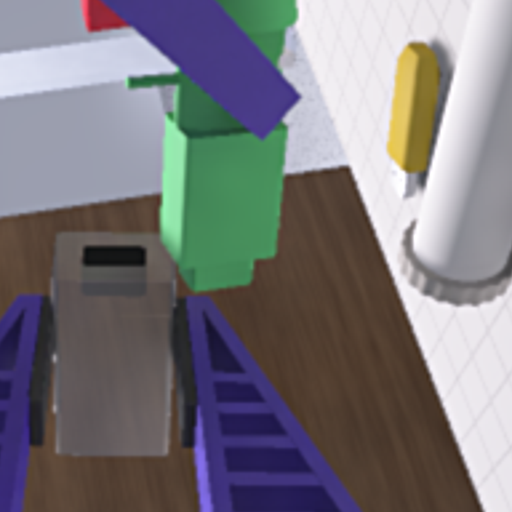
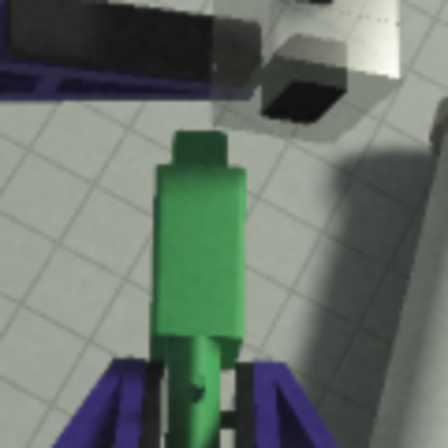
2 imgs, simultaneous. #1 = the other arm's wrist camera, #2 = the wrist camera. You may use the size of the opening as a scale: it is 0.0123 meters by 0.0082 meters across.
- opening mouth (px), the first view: (114, 255)
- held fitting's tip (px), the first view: (215, 278)
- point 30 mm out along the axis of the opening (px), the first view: (116, 106)
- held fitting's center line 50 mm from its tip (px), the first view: (234, 4)
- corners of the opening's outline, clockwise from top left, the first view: (82, 245), (146, 245), (147, 266), (81, 266)
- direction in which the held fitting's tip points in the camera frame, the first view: [-0.01, 0.85, 0.53]
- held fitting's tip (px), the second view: (199, 146)
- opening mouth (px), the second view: (303, 103)
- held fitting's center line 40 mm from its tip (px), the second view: (192, 419)
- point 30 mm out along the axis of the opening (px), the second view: (302, 319)
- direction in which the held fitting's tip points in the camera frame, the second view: [0.02, -0.97, 0.25]
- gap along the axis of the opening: 0.2 mm
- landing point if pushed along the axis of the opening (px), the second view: (199, 145)
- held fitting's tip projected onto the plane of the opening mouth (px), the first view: (214, 278)

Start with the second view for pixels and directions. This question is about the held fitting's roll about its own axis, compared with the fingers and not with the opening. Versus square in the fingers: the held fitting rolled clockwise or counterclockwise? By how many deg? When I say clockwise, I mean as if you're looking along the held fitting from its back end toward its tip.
clockwise, 3°

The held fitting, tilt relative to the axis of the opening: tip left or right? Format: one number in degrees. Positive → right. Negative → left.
0

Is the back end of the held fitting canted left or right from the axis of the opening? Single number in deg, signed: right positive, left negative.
0

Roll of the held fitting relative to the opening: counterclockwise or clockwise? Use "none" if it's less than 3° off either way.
counterclockwise

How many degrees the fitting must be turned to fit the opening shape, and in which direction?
16° clockwise

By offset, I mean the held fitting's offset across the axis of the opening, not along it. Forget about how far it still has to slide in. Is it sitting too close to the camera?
No

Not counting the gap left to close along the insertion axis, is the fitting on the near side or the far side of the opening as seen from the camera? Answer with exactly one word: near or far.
far

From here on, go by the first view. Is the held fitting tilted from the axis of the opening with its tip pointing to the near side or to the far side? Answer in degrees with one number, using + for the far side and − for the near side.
0
